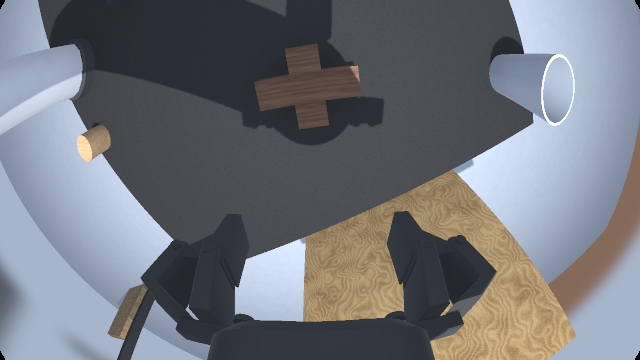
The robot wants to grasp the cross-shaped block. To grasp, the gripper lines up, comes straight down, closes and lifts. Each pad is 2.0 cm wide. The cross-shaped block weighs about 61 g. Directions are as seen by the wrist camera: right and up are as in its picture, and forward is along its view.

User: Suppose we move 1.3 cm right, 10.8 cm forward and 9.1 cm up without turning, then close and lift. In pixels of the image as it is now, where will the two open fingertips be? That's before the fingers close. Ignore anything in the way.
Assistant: (297, 109) and (367, 109)

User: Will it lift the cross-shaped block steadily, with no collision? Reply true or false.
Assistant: false

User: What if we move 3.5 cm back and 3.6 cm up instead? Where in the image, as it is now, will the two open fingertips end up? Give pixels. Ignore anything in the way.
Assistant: (209, 139) and (424, 136)

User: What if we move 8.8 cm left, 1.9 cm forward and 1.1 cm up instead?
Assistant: (139, 198) and (222, 200)
